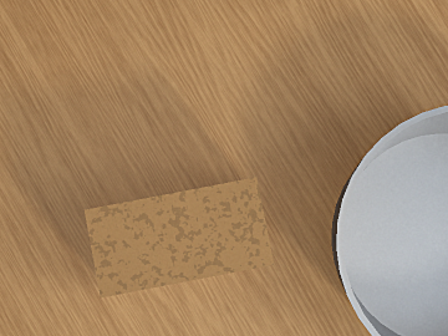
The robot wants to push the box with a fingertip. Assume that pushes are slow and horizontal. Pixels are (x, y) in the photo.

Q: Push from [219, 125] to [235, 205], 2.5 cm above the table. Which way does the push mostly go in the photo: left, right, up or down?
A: down

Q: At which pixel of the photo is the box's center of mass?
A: [177, 235]

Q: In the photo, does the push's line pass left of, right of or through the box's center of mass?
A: Right of it

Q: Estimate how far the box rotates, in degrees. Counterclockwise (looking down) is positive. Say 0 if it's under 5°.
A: -14
